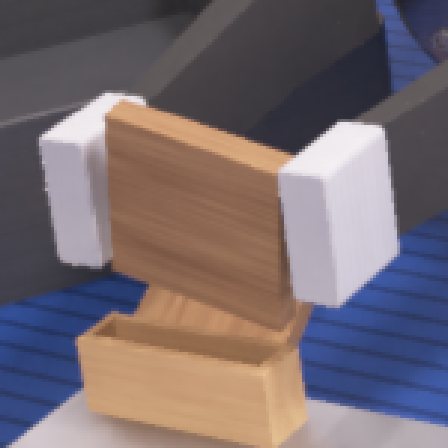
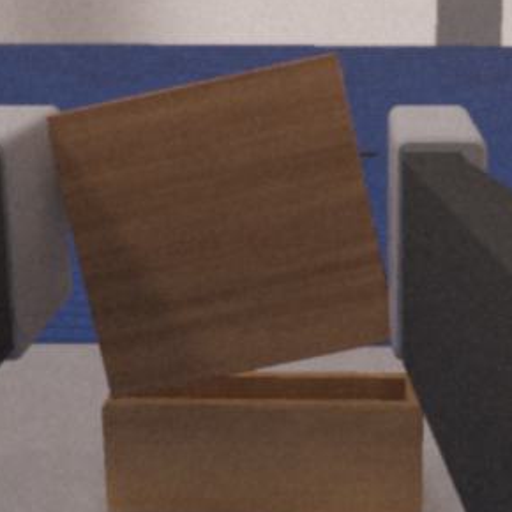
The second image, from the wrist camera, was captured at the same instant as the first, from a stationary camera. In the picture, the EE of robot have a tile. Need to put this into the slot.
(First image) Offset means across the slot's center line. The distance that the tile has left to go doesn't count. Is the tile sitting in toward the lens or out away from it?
out

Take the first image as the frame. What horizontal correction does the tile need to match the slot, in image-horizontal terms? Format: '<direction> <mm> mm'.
left 4.8 mm

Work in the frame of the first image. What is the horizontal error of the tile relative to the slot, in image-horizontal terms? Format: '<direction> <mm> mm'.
right 4.8 mm

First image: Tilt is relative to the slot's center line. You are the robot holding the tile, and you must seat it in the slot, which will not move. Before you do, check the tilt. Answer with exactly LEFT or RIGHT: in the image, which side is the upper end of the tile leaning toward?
RIGHT

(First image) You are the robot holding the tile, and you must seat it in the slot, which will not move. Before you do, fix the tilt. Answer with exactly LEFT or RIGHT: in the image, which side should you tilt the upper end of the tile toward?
LEFT

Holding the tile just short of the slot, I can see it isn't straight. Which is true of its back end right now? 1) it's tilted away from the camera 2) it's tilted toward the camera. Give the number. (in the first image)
2

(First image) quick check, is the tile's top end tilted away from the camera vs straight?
no

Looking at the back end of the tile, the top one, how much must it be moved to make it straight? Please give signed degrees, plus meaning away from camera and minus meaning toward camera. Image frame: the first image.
+14°
